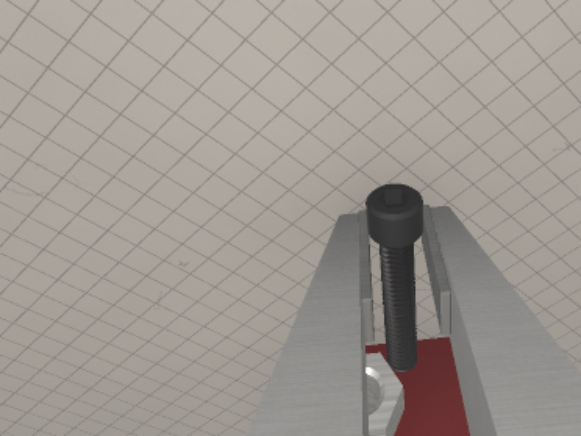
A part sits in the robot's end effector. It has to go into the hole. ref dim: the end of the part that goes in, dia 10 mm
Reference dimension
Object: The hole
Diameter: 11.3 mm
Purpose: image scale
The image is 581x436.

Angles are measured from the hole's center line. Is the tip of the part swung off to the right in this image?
No.
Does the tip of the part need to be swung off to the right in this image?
Yes.
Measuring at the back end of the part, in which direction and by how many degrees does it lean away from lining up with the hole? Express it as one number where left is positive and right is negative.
-2°
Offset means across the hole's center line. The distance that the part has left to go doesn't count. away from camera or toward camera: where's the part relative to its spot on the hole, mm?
away from camera, 7 mm
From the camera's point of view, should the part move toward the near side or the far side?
Toward the near side.
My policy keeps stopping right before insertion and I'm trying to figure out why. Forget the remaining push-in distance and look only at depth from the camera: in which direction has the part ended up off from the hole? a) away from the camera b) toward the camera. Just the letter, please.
a
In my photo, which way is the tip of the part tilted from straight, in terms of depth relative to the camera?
Toward the camera
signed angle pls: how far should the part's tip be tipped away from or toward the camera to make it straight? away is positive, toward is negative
+7°
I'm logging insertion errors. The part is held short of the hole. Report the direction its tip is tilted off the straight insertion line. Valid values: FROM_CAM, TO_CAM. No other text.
TO_CAM
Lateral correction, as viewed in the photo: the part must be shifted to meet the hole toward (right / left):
Left
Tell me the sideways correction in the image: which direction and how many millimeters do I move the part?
Left, 14 mm
